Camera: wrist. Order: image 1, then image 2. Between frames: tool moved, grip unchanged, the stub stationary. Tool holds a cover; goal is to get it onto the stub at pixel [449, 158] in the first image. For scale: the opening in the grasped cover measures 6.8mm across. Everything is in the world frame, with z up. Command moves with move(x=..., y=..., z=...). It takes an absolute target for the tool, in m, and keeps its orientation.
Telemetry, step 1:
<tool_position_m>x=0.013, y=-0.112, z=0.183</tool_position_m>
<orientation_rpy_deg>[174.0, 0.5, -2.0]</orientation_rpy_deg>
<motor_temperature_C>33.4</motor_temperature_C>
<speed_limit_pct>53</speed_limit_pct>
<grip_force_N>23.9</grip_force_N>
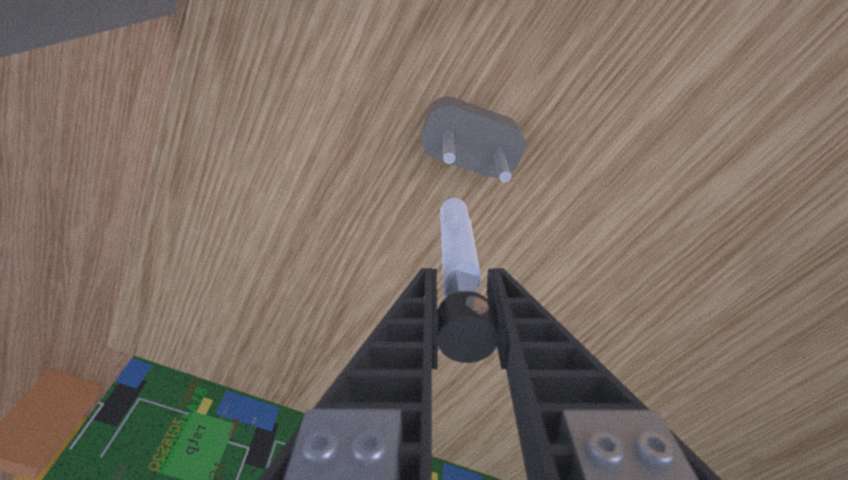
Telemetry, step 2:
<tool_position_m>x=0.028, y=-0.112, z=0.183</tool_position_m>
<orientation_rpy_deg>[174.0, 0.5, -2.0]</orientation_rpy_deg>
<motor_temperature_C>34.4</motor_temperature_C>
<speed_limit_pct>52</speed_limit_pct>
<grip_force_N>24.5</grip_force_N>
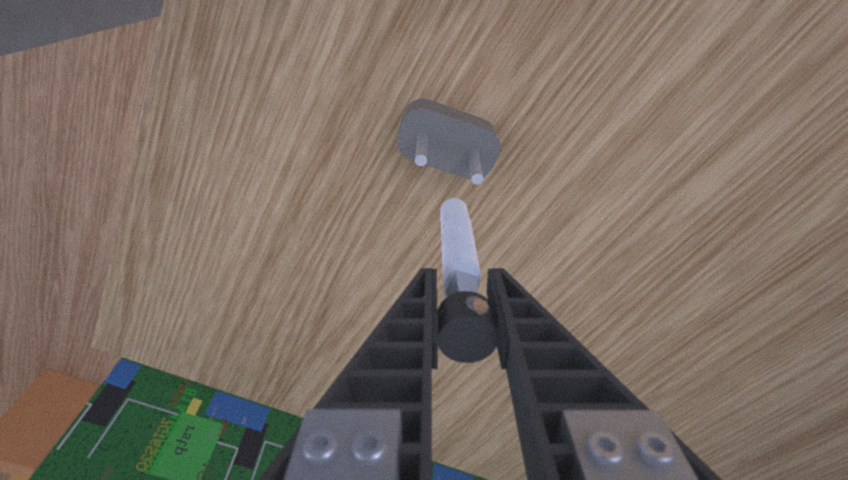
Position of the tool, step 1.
x=0.013, y=-0.112, z=0.183

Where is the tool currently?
x=0.028, y=-0.112, z=0.183
